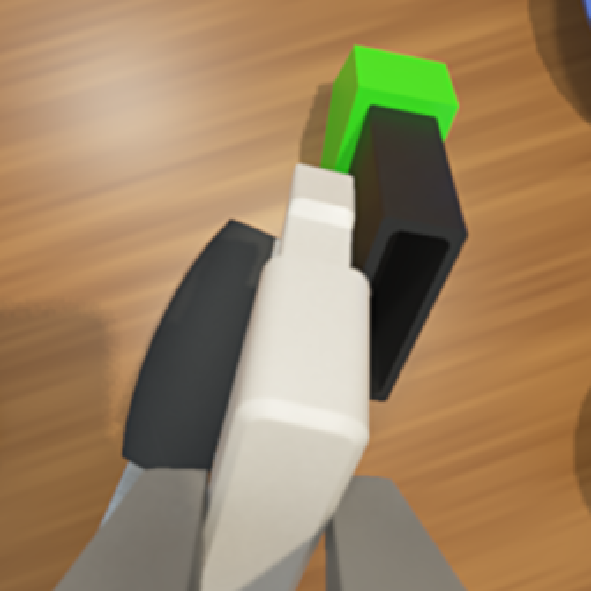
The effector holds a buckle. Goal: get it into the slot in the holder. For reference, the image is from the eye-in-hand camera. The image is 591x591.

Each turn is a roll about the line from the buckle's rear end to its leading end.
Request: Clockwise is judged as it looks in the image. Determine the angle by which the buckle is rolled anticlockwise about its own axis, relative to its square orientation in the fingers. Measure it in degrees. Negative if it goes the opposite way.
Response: -10.3
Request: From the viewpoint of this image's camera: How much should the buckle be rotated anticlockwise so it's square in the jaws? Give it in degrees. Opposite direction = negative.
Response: 10.3
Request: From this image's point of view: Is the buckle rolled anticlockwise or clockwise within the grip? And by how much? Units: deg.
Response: Clockwise, 10.3°
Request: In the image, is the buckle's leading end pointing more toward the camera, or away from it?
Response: Away
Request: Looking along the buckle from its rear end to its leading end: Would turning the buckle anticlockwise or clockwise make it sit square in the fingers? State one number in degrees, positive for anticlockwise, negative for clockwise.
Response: 10.3
